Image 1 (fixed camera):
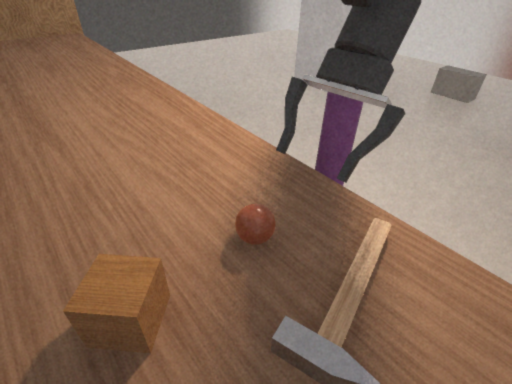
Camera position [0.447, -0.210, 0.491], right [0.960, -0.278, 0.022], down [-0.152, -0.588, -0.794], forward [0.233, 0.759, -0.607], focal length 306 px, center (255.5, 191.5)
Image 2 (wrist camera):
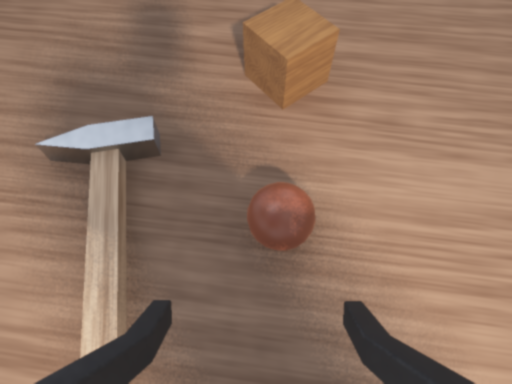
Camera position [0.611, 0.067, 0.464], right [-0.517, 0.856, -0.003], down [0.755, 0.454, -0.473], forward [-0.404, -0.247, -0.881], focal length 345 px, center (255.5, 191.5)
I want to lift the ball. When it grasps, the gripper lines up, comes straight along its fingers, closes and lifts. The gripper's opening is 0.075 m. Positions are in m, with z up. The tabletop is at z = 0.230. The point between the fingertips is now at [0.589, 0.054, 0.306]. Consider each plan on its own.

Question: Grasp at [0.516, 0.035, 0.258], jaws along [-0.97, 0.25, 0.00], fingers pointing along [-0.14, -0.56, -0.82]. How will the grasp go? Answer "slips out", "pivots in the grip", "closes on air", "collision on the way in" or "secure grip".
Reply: secure grip

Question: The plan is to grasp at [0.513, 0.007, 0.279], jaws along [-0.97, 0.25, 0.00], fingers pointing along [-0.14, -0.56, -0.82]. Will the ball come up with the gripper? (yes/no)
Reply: no

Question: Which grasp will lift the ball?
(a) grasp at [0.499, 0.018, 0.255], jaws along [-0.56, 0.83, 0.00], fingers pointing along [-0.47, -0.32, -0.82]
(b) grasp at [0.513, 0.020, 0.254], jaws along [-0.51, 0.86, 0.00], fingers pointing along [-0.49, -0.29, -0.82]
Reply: (b)

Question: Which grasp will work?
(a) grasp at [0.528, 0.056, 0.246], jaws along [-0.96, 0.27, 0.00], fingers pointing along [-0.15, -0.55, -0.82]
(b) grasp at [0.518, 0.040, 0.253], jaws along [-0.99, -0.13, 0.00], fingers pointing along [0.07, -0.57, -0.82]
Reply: (b)

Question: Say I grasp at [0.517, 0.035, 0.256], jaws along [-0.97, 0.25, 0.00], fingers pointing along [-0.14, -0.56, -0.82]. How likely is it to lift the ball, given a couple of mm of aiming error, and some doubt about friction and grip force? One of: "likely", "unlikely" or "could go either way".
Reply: likely

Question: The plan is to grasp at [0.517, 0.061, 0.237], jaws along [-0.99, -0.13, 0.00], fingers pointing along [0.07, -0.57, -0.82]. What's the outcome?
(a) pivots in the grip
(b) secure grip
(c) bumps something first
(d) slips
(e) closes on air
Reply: e

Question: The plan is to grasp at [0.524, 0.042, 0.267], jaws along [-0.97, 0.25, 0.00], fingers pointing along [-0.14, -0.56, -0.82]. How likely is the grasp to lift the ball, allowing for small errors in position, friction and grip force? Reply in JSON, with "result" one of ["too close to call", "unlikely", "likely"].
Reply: {"result": "unlikely"}

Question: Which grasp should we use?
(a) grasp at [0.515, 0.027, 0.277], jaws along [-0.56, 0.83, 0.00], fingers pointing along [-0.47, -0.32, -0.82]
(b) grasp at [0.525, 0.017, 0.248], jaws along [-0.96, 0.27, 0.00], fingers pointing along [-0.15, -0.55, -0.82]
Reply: (b)

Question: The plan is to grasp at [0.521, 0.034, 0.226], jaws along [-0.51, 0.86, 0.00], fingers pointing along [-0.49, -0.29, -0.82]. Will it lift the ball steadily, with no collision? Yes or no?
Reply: No
